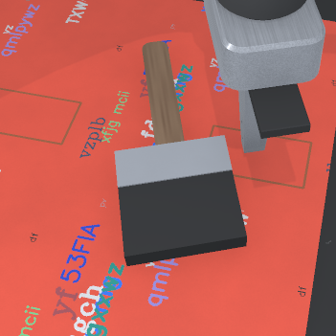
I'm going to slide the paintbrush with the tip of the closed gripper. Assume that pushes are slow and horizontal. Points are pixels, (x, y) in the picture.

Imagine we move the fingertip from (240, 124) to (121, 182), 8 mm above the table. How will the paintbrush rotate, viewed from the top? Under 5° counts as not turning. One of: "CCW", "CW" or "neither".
CCW
